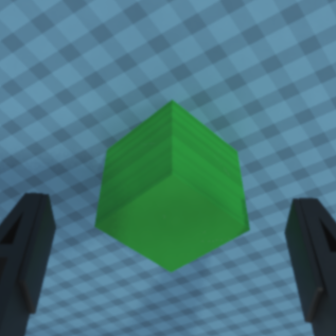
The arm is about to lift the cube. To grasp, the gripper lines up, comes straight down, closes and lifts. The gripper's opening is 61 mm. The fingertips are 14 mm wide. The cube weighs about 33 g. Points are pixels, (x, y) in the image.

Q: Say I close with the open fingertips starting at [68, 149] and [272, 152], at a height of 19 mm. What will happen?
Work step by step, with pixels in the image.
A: Way in: clear.
The fingers overlap it by 14 mm from their tips.
They meet a corner or a slope.
That's too steep for friction to hold.
Answer: It slips out as the fingers close.
